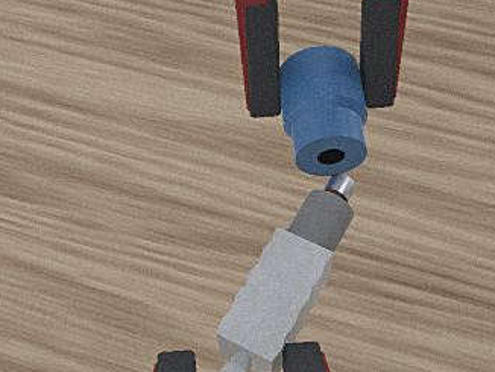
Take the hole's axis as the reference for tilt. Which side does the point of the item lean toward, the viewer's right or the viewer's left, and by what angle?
The viewer's right, 32°
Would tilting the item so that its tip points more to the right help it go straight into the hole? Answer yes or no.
no
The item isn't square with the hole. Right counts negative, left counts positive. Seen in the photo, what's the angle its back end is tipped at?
32°
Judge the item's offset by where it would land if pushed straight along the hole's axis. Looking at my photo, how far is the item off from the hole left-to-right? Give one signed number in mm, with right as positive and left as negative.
+1.7 mm
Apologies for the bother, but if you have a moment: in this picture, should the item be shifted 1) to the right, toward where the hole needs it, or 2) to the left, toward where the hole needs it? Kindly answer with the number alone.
2
